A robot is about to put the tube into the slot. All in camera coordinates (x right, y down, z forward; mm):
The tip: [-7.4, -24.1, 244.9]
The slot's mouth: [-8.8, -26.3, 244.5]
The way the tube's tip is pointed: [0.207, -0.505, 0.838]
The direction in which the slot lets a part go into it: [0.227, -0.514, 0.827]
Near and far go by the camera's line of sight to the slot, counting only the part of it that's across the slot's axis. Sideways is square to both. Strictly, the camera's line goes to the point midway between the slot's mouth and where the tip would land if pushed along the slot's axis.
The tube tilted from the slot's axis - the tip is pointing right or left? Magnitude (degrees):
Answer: left, 1°

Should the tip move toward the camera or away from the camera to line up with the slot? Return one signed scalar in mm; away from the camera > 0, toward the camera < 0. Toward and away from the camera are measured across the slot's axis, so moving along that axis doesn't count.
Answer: -1

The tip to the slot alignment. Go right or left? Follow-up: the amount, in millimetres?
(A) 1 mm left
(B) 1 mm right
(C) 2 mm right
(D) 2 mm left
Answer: D

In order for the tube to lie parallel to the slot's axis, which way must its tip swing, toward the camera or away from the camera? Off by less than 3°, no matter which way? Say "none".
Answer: none
